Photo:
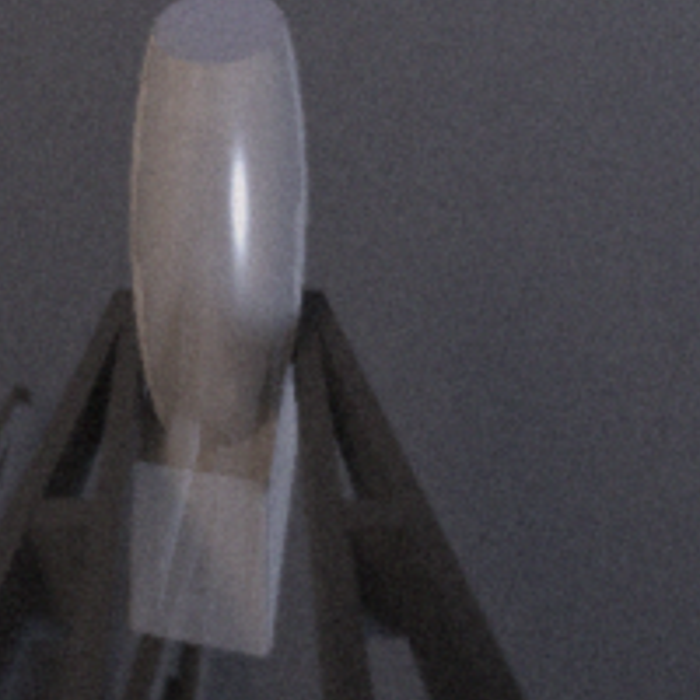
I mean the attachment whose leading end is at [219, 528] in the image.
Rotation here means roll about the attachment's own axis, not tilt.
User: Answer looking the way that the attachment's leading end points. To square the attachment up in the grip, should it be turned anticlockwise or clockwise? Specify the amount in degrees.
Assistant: 11 deg anticlockwise
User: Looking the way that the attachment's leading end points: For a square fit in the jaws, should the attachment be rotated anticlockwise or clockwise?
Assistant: Anticlockwise
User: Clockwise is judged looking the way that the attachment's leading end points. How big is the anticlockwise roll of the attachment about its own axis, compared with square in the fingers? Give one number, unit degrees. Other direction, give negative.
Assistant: -11
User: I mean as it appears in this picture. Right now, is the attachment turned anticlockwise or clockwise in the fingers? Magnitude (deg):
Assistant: 11 deg clockwise
